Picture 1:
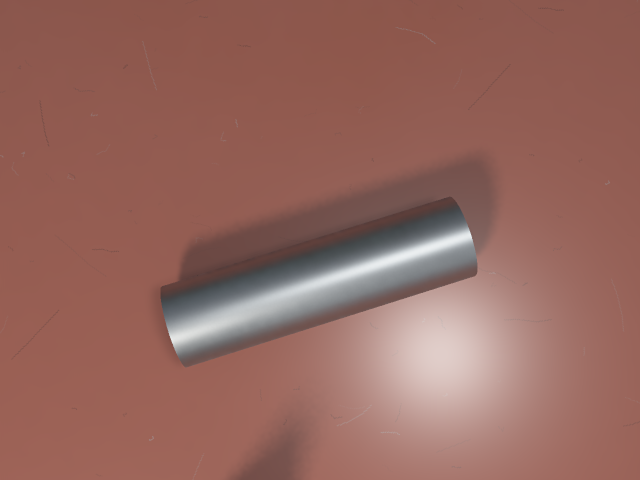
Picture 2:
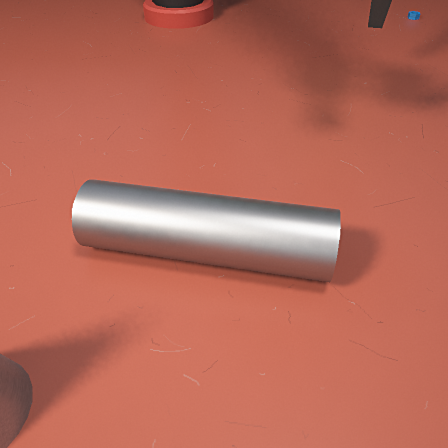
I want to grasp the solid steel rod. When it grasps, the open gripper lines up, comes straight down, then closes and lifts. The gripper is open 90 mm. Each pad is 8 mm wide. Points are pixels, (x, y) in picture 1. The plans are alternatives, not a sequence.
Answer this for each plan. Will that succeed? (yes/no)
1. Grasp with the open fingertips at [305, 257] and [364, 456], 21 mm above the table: no
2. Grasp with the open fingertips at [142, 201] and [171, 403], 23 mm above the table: no
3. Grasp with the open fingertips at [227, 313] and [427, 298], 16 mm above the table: no
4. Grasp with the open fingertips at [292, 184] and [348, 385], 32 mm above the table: no
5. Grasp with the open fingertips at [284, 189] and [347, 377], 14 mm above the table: yes
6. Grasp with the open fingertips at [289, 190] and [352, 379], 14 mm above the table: yes
